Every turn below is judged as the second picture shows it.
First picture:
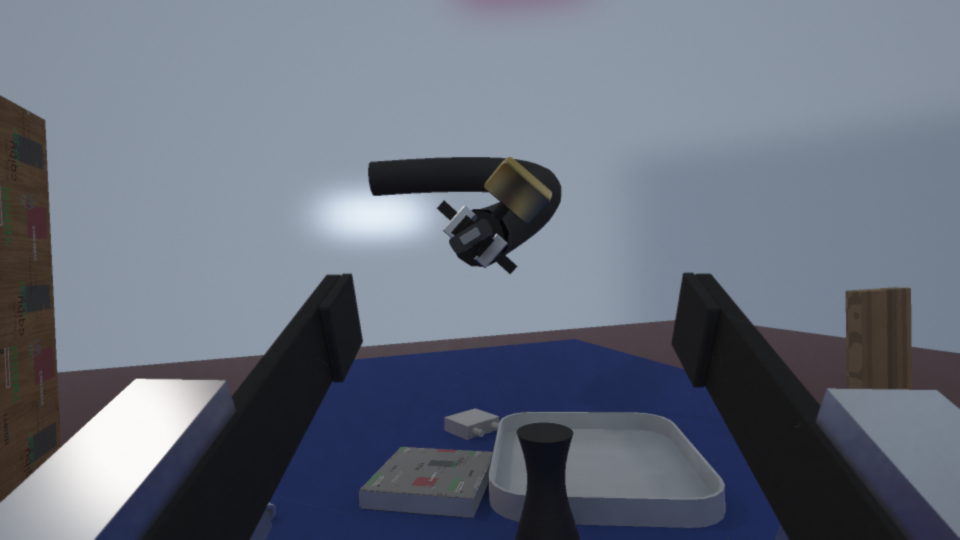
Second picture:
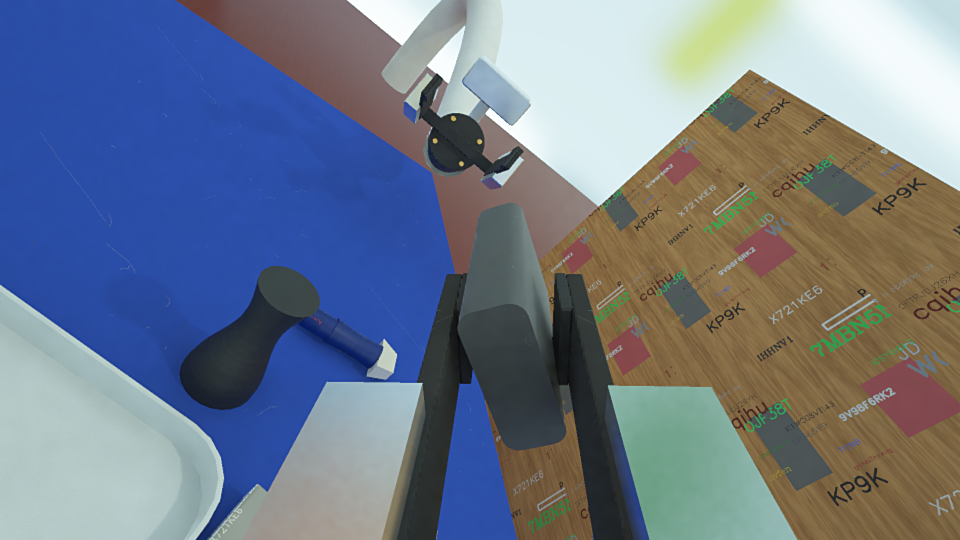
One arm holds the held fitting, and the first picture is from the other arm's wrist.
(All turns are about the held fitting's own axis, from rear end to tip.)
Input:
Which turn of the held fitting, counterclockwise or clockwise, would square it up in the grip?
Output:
Clockwise
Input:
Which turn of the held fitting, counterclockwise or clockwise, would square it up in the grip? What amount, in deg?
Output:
Clockwise, 17 degrees
